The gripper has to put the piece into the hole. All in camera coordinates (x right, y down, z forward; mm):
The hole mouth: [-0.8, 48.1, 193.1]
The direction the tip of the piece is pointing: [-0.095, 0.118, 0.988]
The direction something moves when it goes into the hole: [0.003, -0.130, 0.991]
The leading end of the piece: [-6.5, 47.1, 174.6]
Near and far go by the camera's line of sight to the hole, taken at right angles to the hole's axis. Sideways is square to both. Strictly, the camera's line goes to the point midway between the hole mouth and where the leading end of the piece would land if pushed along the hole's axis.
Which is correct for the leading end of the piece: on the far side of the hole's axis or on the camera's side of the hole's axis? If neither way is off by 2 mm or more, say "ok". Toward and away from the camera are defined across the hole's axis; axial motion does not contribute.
Camera's side

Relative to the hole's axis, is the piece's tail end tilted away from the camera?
No

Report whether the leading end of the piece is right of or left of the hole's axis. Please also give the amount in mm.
Left, 6 mm

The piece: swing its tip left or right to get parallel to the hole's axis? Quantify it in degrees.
Right, 5°
